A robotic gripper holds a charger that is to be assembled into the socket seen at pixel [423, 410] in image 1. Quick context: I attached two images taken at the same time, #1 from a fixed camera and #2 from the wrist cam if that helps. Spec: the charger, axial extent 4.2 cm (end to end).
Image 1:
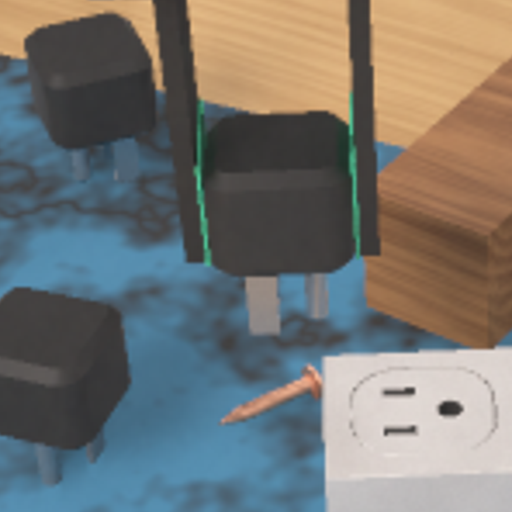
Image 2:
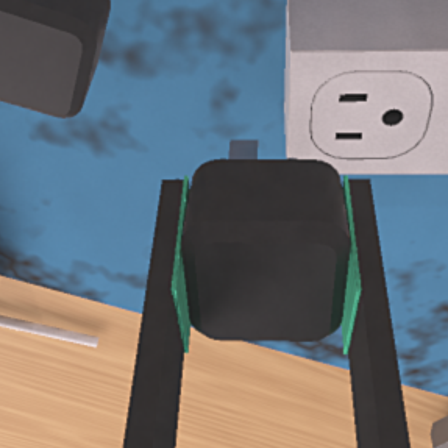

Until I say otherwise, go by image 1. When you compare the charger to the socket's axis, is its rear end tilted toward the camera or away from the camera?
away
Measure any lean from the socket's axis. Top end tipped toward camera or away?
away
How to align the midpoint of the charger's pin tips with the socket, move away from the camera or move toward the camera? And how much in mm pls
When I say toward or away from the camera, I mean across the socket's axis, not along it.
toward, 5.0 mm
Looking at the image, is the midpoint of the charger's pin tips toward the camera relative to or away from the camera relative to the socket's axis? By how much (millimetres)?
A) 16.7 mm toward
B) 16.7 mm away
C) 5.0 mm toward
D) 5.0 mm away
D
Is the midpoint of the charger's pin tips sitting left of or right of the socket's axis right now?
left
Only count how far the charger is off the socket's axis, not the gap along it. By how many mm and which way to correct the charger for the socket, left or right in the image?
27.5 mm right
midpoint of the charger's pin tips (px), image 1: (290, 316)
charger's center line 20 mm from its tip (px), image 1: (283, 234)
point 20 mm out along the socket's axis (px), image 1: (421, 339)
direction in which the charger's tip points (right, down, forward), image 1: [0.03, 0.83, 0.56]
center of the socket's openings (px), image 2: (370, 117)
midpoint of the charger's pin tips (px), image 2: (266, 164)
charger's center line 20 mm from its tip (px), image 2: (266, 219)
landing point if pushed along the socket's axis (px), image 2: (266, 103)
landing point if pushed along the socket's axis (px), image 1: (296, 401)
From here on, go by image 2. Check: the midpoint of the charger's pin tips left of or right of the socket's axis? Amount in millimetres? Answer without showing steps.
left, 26.6 mm
